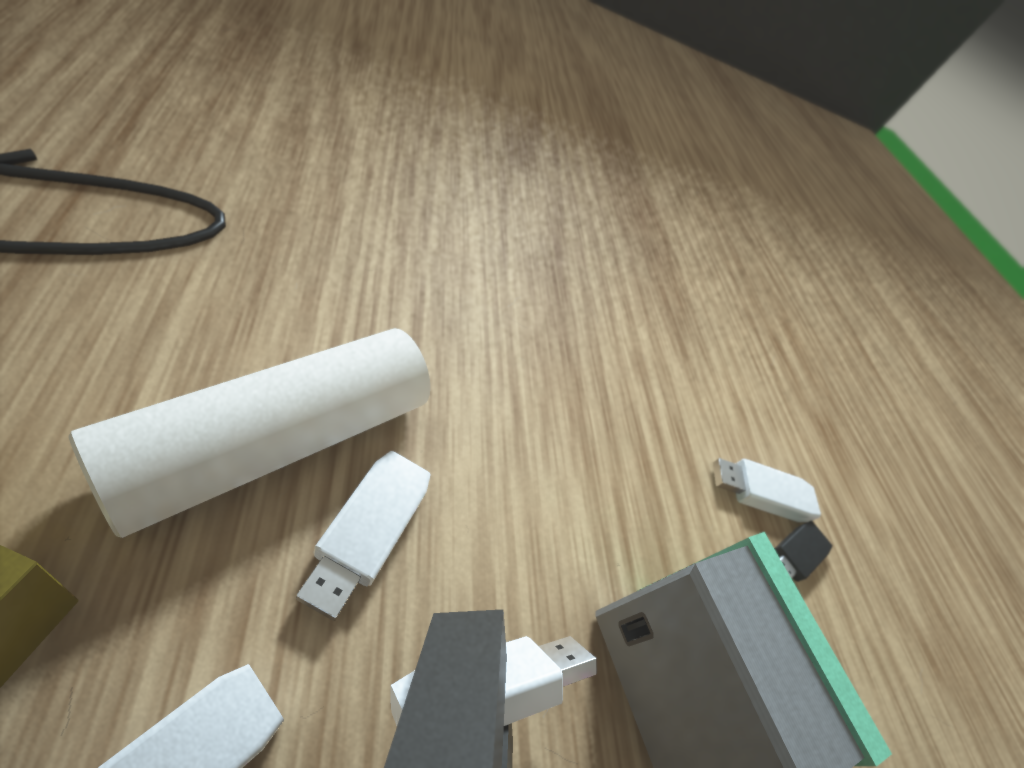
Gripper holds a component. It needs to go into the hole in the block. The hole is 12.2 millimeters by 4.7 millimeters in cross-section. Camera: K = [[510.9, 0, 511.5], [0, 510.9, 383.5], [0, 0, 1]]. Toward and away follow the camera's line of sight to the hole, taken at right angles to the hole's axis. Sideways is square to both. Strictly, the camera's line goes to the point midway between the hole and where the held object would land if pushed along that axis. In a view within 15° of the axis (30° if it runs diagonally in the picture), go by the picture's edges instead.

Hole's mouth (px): (635, 629)
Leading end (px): (583, 654)
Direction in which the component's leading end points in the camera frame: [0.89, -0.04, 0.46]
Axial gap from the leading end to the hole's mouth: 19.4 mm
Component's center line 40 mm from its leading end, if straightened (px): (441, 711)
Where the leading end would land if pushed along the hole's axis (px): (638, 632)

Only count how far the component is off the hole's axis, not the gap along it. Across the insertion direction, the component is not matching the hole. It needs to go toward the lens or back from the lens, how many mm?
Back from the lens, 1.1 mm.

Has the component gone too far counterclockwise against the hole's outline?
No

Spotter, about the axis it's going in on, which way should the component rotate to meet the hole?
Counterclockwise

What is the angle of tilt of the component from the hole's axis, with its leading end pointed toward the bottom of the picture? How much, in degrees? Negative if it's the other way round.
+2

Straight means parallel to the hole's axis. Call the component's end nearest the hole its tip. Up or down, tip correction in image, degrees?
Up 2°
